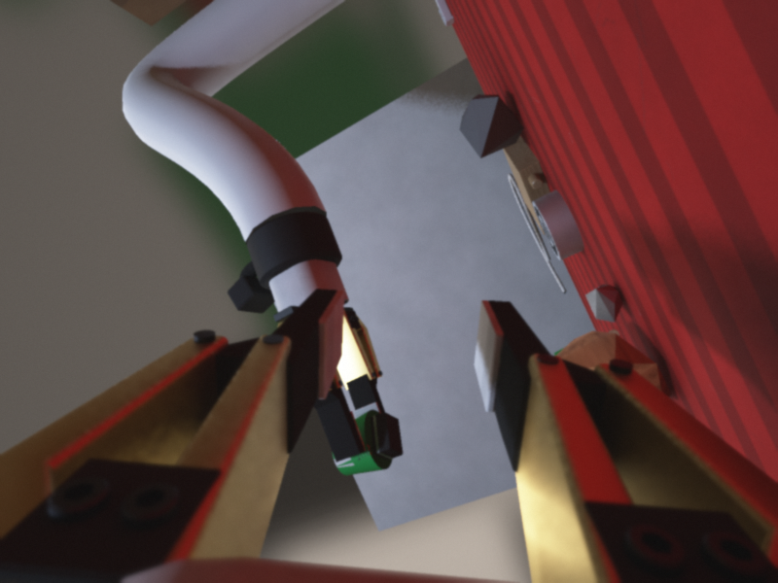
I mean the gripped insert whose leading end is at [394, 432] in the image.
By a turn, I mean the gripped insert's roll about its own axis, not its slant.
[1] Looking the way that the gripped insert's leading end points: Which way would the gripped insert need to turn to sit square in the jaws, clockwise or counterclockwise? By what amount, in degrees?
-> 28° clockwise
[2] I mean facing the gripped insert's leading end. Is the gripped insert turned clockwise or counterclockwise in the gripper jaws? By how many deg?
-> 28° clockwise
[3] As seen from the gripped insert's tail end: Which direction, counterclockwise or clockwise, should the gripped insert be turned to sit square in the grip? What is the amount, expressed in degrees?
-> 28° clockwise
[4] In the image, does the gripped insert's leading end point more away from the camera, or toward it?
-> toward
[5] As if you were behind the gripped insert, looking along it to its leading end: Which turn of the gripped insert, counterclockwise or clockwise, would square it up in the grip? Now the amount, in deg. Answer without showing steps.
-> 28° clockwise
